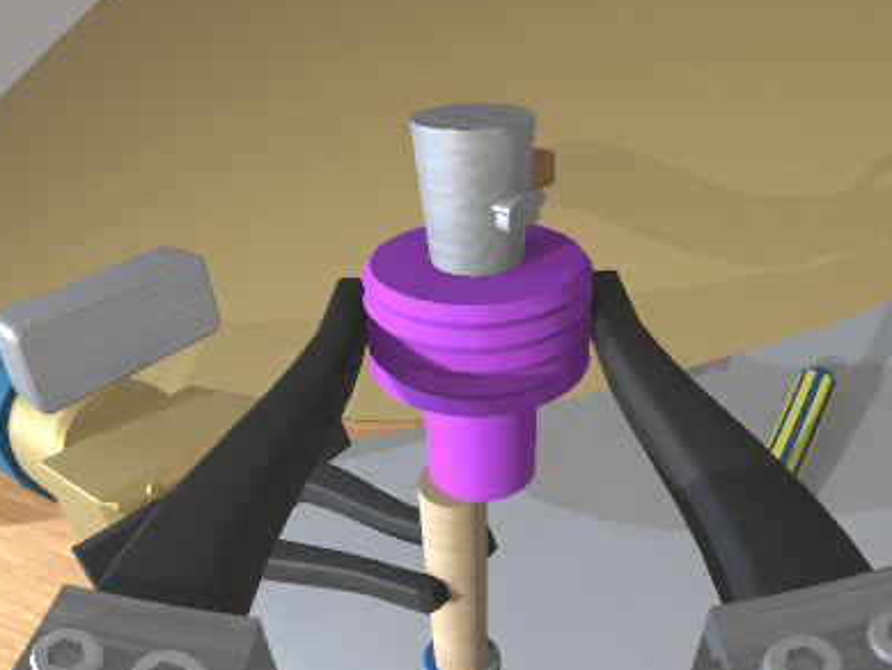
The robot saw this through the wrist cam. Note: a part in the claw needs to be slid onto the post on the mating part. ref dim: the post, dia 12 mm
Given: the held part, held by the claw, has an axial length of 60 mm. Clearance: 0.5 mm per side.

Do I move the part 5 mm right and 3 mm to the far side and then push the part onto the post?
Not yet. That move goes the wrong way. Tilt the part's tail end 6° to the near side, pivoting on its leading end. Shift the part 5 mm left and 3 mm to the far side. Then guide it straight on.
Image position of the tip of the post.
(452, 482)
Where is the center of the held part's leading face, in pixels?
(482, 468)
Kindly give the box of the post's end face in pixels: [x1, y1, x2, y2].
[417, 458, 487, 507]
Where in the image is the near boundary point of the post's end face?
(452, 507)
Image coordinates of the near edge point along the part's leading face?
(484, 502)
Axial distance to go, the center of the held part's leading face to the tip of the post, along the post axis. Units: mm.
6 mm
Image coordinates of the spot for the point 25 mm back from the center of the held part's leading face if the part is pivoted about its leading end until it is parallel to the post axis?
(480, 351)
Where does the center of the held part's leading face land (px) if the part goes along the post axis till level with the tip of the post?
(482, 493)
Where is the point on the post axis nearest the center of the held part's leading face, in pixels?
(451, 457)
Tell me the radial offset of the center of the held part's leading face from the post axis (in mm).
6
